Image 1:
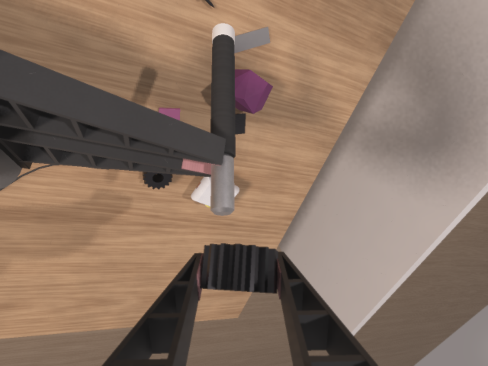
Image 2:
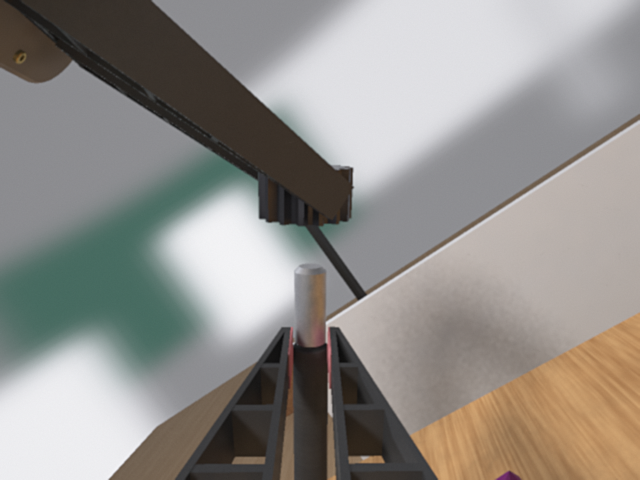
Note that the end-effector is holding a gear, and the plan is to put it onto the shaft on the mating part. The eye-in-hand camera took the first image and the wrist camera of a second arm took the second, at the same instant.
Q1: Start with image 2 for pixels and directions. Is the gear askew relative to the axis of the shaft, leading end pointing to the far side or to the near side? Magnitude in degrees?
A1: far side, 4°
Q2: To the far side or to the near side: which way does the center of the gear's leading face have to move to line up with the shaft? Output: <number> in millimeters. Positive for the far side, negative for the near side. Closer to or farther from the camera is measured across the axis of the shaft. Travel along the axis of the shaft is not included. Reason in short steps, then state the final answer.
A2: Image 2: leading end at [305, 216], shaft at [310, 266]
Image 1: leading end at [240, 248], shaft at [222, 213]
Let g be the gap along the axis, d the offset away from image 2's camera, and s the offset to the right in image 2
s ≈ -2.1 mm
In image 2 it looks 20.7 mm out along the axis: 0.97 g + 0.24 d = 20.7
In image 1 it looks 9.8 mm across the axis (right is positive): 0.98 d - 0.2 s = 9.8
Solving: g = 19.0 mm, d = 9.6 mm
Final answer: -9.6
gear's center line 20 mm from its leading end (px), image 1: [238, 289]
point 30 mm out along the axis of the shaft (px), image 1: [222, 270]
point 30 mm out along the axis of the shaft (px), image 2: [310, 191]
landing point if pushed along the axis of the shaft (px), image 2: [305, 260]
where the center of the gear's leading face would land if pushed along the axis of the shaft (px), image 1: [240, 213]
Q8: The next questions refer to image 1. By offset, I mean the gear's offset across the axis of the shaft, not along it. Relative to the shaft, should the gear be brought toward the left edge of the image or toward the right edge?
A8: It should be brought toward the left edge.
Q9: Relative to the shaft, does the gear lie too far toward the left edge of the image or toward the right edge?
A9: It lies too far toward the right edge.
